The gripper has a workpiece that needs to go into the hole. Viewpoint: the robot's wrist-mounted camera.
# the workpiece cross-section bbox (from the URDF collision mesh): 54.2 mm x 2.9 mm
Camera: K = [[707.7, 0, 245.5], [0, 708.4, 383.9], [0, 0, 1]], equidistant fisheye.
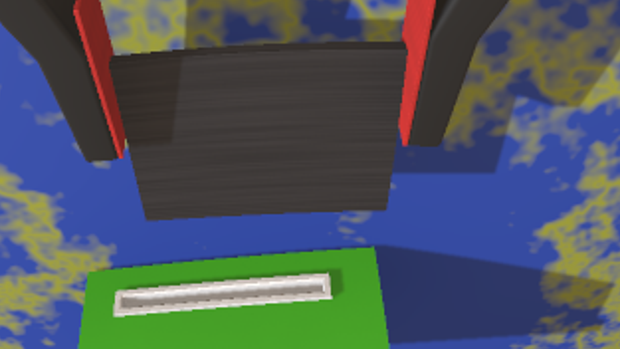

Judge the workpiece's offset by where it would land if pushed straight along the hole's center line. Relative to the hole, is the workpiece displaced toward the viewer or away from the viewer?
Toward the viewer
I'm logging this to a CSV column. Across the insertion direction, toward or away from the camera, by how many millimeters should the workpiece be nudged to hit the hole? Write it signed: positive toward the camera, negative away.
-5.8
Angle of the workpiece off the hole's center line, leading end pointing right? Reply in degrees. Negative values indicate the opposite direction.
-3
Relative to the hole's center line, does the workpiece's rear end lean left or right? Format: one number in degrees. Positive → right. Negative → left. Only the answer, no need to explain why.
3
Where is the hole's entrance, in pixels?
(220, 293)
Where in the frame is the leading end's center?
(266, 210)
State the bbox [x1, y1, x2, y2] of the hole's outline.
[120, 279, 323, 307]
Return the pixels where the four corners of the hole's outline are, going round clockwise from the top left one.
(122, 296), (322, 279), (323, 290), (120, 307)
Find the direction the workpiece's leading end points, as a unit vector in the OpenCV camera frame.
[0.05, 0.48, 0.87]
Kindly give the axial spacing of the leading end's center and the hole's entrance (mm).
35.1
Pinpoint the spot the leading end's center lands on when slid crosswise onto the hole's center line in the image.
(199, 204)
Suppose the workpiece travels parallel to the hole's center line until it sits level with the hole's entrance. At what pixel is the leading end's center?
(277, 300)
